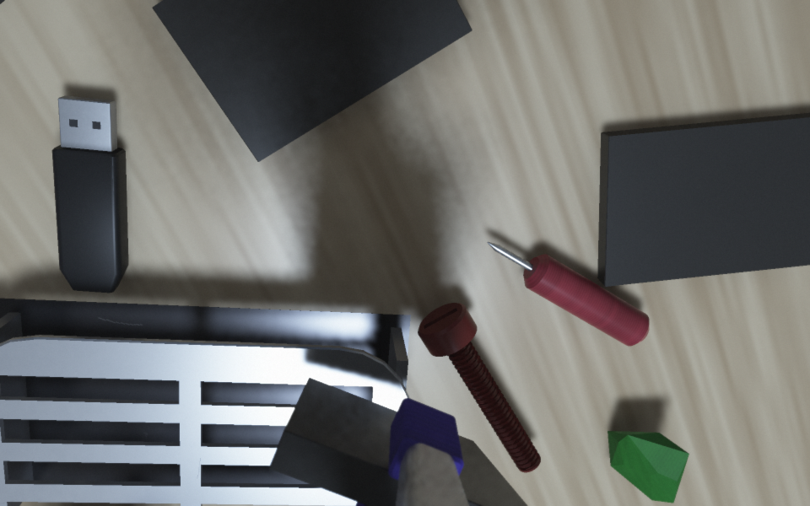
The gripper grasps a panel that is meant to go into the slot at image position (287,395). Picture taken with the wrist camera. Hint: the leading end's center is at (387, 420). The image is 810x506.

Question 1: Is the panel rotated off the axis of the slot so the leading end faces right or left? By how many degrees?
right, 1 degree
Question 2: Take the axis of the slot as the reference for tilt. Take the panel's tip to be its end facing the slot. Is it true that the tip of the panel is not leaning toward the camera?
Yes
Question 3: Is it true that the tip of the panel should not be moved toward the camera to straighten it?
No
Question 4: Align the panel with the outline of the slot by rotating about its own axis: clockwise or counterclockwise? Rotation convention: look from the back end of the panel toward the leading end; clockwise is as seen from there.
counterclockwise
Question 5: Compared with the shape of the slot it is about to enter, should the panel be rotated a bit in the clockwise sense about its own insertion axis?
No
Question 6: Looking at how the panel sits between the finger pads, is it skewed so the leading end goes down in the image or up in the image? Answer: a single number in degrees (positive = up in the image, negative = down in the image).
-13
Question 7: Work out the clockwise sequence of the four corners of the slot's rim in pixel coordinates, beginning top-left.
(200, 381), (373, 386), (371, 409), (200, 405)
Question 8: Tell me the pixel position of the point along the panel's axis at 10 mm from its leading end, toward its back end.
(389, 429)
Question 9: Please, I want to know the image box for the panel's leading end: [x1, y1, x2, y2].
[299, 377, 473, 464]
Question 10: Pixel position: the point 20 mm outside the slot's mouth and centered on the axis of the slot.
(280, 437)
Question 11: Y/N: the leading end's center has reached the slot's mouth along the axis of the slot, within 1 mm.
no
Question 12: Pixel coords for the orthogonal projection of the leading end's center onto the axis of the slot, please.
(283, 418)
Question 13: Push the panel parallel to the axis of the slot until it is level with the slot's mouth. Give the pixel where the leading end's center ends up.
(384, 398)
